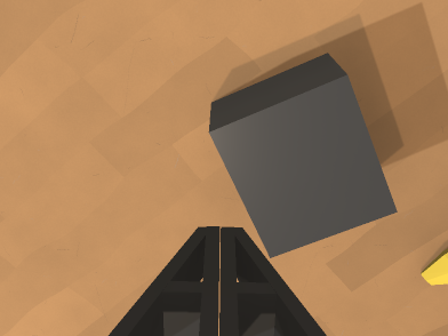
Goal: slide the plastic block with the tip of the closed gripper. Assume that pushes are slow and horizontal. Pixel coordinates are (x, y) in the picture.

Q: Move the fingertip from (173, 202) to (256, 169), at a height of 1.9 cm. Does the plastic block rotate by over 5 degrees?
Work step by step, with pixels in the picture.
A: In the picture, it goes mostly right.
The center of mass is at (299, 154).
The push's line passes through the center of mass.
Pushing right, through the center of mass, slides it with almost no turn.
Answer: No.
